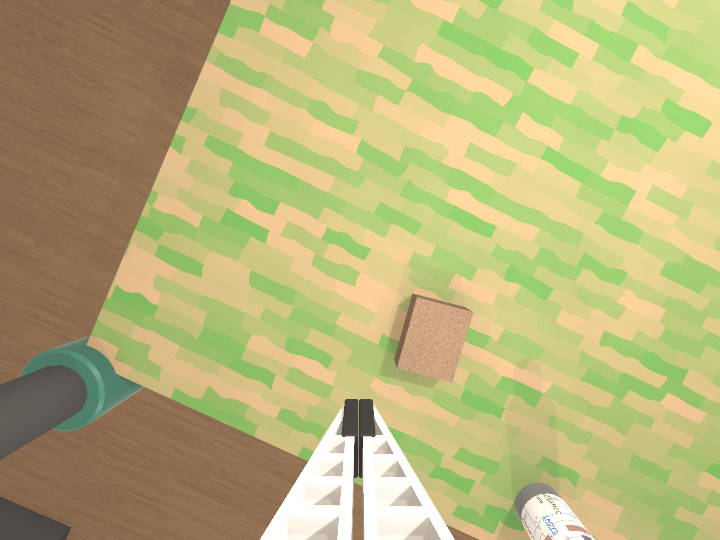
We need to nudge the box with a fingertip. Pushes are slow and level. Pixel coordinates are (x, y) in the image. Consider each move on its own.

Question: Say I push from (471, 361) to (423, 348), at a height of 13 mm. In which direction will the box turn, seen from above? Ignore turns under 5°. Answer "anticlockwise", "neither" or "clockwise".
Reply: clockwise

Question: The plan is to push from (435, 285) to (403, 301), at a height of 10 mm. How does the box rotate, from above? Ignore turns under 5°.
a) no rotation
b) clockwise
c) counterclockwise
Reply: c

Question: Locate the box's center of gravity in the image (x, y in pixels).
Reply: (431, 336)

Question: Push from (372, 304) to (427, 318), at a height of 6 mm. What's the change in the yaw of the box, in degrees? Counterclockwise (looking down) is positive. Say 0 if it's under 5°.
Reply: -25

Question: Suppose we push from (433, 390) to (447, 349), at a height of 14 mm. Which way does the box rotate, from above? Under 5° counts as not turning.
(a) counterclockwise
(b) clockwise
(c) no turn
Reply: a

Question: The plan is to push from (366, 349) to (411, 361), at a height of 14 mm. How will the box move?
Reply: It slides, and turns counterclockwise by about 25° (seen from above).

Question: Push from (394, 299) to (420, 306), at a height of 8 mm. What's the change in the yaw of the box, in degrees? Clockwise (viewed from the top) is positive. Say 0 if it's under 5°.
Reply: 19

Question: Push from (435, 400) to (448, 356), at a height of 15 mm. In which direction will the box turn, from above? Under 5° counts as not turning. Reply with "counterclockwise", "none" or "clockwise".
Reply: counterclockwise
